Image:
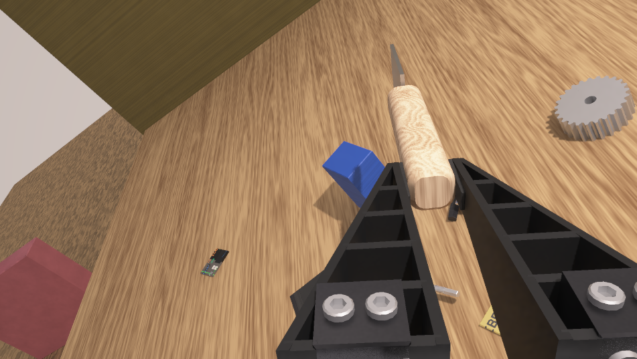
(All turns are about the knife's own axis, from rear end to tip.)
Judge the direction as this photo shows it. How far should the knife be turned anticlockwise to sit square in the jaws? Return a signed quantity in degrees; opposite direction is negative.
-3
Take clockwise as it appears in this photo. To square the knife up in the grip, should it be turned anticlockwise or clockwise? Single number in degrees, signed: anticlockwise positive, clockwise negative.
-3
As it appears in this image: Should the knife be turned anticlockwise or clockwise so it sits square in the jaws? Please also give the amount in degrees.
clockwise, 3 deg
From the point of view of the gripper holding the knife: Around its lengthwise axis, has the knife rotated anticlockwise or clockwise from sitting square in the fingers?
anticlockwise
